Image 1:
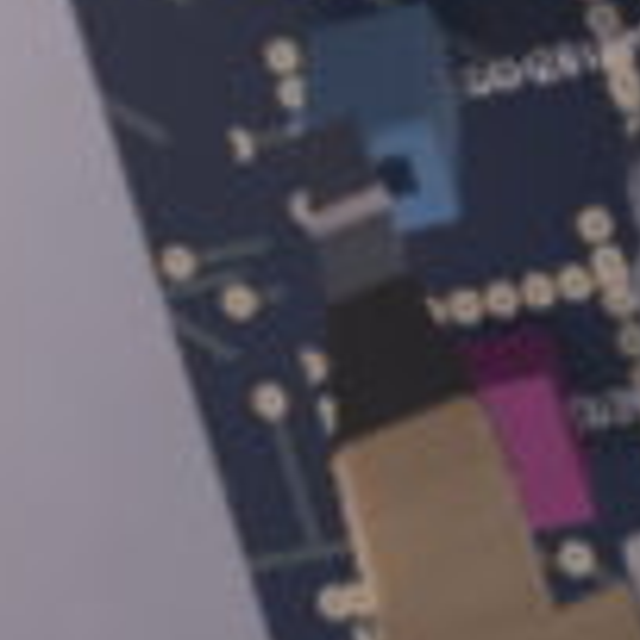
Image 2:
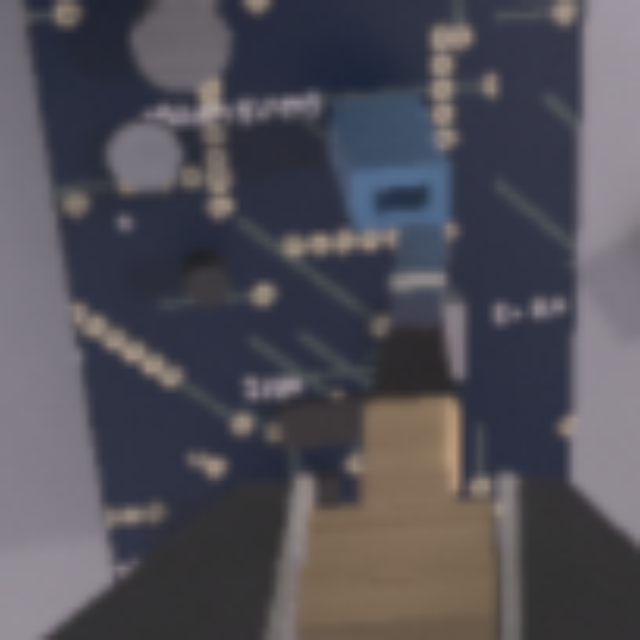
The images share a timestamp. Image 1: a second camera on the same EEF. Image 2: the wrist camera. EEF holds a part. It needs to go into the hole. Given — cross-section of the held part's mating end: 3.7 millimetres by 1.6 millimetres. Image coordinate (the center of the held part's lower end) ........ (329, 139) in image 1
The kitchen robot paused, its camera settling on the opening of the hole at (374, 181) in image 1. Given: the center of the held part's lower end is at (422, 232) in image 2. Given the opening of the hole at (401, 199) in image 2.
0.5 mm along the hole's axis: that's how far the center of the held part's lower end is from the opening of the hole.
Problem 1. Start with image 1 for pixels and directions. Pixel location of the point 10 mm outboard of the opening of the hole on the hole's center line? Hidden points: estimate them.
(367, 294)
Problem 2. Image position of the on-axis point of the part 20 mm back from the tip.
(391, 359)
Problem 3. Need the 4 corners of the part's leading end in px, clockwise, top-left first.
(290, 138), (356, 110), (368, 139), (302, 167)
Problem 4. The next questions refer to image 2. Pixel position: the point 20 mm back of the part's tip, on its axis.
(415, 366)
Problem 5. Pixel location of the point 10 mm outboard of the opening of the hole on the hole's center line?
(424, 259)
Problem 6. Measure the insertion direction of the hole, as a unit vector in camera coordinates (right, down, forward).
[-0.19, -0.57, 0.80]
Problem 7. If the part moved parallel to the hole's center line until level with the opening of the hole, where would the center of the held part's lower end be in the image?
(421, 229)
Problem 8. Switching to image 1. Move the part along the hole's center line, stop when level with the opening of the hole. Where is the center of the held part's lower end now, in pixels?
(329, 134)
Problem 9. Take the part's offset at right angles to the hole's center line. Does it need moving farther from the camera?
Yes.
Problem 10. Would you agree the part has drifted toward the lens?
Yes
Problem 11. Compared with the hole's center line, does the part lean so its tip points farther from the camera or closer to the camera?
farther
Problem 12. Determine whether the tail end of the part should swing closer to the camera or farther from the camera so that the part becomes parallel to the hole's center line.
farther
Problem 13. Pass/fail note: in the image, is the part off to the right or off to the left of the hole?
Off to the left
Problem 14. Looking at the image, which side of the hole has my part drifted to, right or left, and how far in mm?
Left, 3 mm
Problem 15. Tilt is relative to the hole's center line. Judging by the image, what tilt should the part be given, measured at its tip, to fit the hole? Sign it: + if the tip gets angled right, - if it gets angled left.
10°
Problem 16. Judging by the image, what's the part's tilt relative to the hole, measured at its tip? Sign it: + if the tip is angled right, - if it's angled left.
-10°
